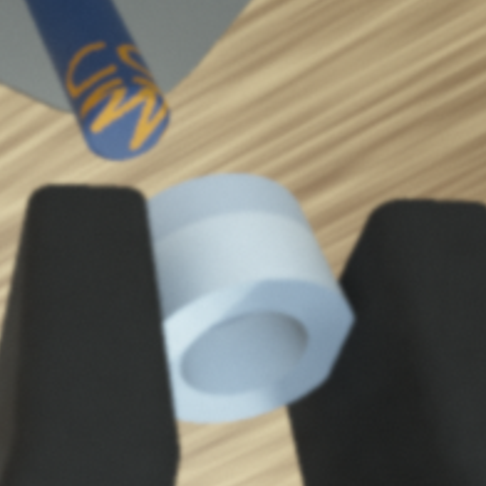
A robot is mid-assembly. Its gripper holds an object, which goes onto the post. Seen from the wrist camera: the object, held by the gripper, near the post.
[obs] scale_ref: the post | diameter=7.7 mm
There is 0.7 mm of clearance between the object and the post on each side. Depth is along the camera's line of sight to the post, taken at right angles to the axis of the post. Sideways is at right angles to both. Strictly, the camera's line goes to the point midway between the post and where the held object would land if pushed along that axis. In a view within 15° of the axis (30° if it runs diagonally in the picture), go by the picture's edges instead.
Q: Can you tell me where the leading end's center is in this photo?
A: x=200, y=247
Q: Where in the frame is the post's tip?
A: x=128, y=128
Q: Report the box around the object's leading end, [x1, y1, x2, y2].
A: [100, 170, 302, 316]
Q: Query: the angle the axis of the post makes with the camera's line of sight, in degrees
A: 38
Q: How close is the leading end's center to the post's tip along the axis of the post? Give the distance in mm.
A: 19.9 mm
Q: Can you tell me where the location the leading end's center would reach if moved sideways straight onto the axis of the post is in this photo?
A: x=194, y=268
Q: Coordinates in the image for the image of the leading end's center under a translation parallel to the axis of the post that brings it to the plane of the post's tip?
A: x=132, y=108
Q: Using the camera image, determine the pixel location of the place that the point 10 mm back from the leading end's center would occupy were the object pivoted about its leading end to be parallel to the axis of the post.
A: x=242, y=333
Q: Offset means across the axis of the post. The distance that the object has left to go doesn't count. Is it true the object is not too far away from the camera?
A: Yes
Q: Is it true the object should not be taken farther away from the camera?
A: No
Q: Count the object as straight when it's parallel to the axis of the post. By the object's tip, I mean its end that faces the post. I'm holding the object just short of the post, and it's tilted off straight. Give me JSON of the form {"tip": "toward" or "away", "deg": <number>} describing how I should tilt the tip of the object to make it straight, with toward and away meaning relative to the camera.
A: {"tip": "away", "deg": 5}
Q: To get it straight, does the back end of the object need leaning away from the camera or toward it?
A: Toward the camera
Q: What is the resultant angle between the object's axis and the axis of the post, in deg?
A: 6
